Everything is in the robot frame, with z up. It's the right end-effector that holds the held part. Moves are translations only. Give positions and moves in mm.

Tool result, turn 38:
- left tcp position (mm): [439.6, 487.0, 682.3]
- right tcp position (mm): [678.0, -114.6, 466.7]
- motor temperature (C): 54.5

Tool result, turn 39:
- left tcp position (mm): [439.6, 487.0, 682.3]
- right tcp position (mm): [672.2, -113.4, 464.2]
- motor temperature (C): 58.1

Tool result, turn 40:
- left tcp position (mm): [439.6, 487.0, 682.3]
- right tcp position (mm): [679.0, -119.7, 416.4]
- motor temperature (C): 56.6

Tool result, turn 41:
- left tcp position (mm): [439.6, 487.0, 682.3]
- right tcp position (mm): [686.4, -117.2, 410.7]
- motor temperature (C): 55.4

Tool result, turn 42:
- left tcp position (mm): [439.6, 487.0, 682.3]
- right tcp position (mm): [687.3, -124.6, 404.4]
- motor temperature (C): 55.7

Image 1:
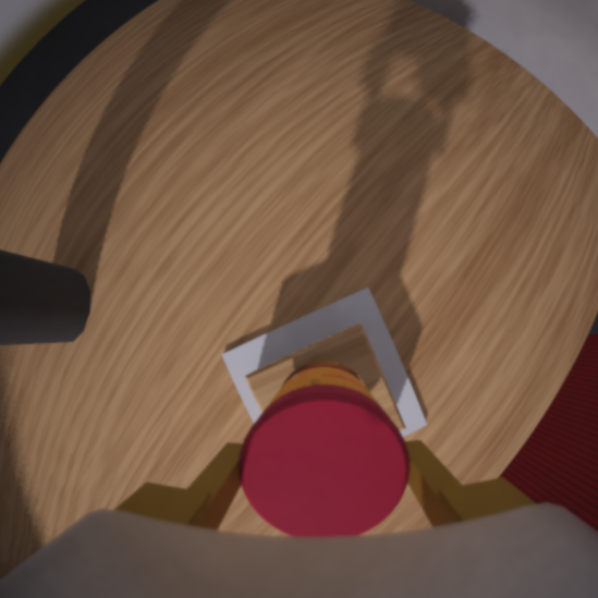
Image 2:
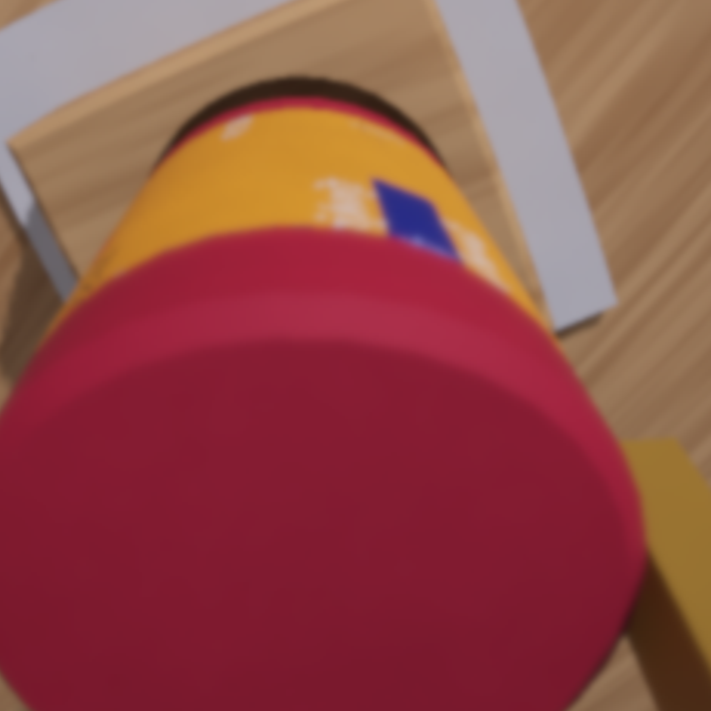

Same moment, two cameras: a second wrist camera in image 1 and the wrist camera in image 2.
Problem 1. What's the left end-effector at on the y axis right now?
487.0 mm
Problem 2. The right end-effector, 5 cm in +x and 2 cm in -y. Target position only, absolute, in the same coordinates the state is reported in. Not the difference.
[737.3, -144.6, 404.4]
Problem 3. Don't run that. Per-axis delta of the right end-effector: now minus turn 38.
[9.3, -10.0, -62.3]
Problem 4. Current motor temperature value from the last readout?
55.7 C
